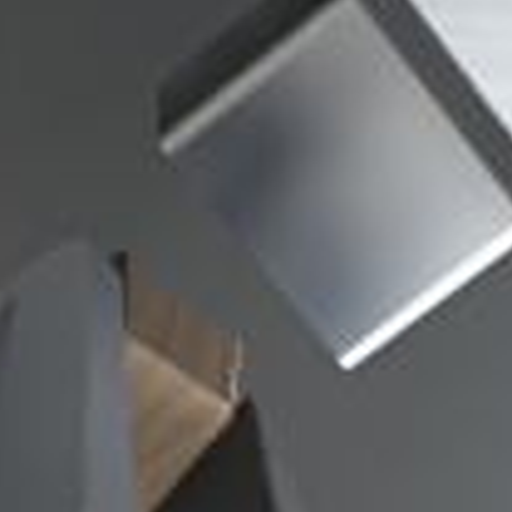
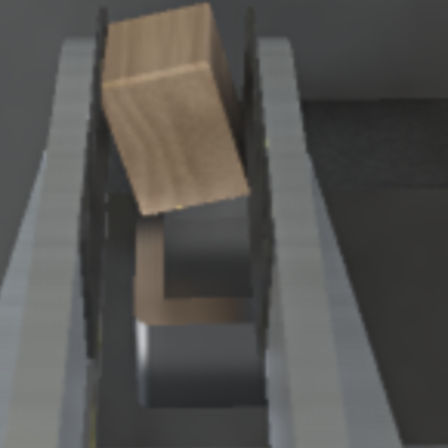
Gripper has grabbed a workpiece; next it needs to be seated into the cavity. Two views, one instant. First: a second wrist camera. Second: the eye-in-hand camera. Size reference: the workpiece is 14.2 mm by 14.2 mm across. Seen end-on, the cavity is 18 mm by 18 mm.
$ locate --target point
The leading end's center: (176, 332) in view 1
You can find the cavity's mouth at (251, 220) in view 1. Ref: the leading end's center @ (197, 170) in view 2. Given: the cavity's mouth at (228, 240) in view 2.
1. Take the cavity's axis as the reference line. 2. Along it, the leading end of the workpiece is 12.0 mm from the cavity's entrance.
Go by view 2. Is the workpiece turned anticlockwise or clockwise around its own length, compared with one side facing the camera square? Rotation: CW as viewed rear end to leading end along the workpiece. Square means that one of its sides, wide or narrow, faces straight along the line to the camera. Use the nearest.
Clockwise
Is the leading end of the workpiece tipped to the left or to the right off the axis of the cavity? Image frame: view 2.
Right
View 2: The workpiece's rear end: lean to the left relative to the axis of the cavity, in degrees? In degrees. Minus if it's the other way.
16
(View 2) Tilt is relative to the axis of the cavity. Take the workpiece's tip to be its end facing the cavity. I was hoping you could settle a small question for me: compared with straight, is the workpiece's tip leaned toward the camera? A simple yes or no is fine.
Yes
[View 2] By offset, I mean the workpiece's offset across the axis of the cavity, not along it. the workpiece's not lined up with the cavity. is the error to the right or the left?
to the left
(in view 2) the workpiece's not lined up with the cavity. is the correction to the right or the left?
to the right
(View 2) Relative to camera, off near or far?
Far
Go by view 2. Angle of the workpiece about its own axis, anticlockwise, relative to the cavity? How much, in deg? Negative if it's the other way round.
-1
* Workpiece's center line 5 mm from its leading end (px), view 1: (145, 370)
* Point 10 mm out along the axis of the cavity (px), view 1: (163, 290)
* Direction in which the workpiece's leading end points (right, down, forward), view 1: [0.58, -0.69, -0.43]
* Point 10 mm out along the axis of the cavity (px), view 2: (230, 192)
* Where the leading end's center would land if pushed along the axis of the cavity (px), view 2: (196, 228)
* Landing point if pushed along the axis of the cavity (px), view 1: (280, 251)
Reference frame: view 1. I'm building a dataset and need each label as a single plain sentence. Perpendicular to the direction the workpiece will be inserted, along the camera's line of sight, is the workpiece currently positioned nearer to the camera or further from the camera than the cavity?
It is positioned further from the camera.
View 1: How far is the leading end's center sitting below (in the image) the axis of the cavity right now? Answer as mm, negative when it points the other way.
3.7
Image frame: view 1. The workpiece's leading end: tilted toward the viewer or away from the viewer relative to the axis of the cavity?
Toward
